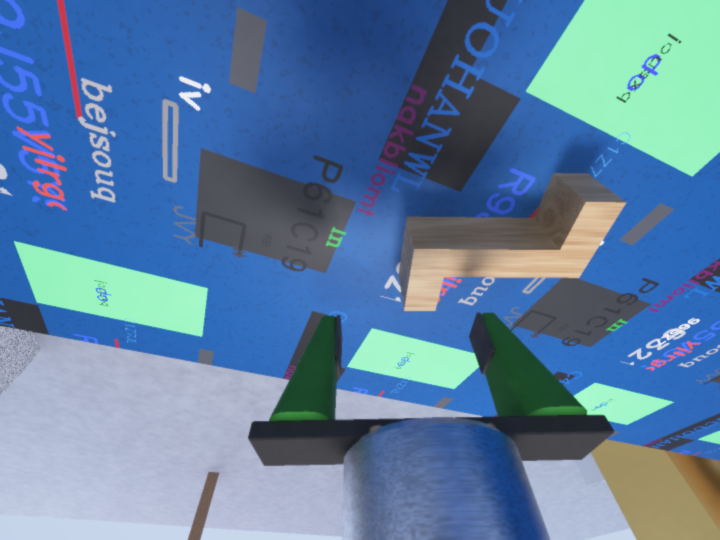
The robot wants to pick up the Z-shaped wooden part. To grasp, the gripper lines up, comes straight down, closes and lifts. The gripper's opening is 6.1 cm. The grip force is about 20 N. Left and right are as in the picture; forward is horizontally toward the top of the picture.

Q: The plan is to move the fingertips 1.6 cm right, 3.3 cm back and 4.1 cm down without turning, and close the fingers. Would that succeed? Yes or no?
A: No

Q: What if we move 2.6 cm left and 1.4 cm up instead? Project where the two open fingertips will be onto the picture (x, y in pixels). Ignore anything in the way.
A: (279, 352) and (420, 349)

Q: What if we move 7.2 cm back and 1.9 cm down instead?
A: (346, 373) and (438, 372)

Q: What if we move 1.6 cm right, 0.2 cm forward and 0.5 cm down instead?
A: (375, 314) and (503, 312)

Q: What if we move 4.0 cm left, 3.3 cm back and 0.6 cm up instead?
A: (266, 378) and (384, 375)

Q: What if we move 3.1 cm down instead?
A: (343, 281) and (455, 279)

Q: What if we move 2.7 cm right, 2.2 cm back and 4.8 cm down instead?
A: (387, 289) and (485, 287)
